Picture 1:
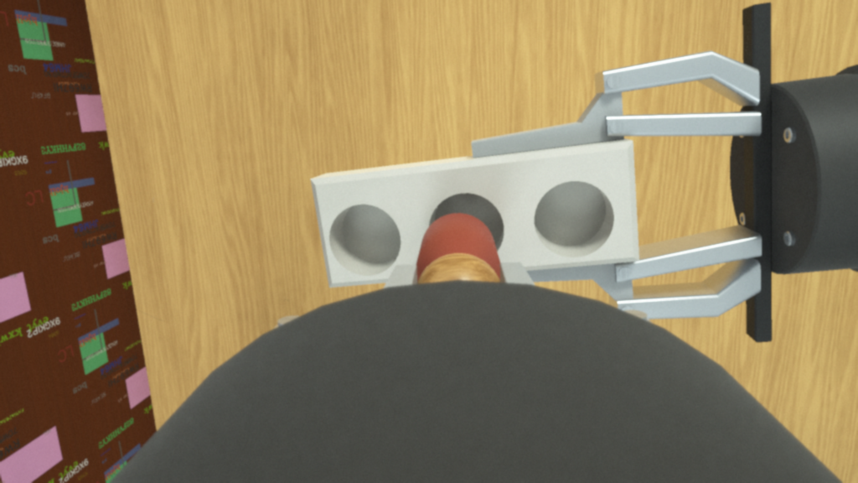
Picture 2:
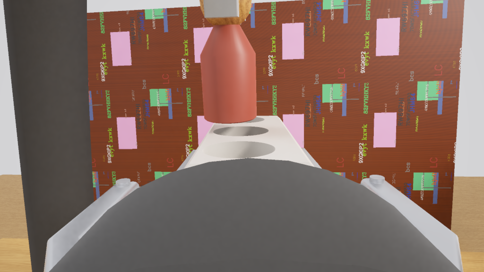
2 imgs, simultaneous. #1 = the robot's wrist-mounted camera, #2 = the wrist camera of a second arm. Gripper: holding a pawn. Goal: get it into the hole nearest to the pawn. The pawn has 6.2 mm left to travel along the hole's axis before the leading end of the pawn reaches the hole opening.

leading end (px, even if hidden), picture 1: (457, 249)
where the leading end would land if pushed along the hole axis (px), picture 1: (459, 245)
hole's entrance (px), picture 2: (240, 130)
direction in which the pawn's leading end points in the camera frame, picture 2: [0.03, 0.96, 0.29]
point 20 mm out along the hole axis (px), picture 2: (240, 89)
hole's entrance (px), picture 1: (466, 230)

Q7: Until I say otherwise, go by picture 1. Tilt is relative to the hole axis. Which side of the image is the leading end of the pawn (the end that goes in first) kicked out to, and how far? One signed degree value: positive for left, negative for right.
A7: 5°

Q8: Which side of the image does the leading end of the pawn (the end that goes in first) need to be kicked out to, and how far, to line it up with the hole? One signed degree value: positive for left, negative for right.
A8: -5°
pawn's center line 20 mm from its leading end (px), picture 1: (458, 264)
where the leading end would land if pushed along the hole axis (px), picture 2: (230, 129)
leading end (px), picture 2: (230, 117)
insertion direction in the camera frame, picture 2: [0.02, 0.98, 0.19]
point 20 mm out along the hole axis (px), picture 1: (461, 243)
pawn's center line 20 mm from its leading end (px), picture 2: (228, 76)

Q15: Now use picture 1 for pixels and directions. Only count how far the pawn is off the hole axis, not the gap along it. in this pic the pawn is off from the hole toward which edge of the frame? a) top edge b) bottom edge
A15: b

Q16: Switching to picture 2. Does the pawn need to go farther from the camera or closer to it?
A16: Closer to the camera, by 3.2 mm.

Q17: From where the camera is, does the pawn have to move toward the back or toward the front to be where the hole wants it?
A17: front
